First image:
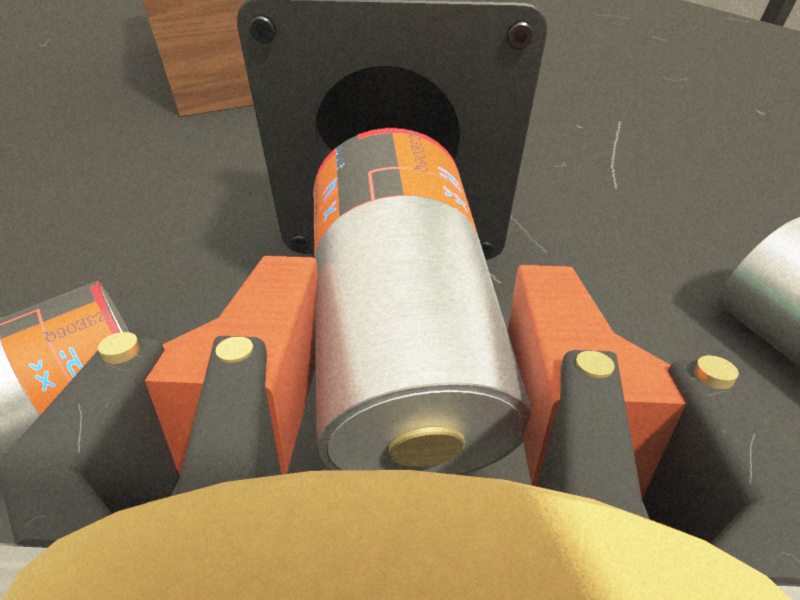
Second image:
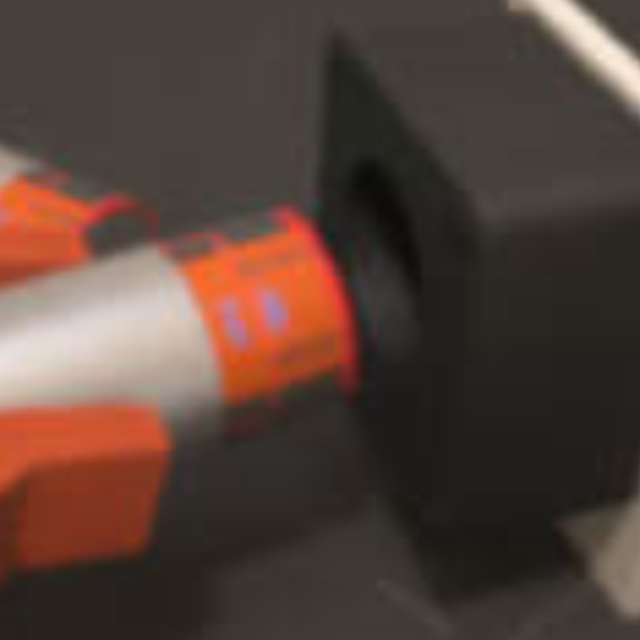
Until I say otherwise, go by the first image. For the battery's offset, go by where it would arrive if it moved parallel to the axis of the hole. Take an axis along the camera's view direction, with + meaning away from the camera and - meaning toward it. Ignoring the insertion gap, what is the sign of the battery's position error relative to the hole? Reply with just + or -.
+

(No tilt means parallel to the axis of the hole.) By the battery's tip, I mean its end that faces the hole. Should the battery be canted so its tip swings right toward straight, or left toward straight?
Right

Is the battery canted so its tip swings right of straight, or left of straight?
Left

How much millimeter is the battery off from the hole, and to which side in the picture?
1.5 mm to the right
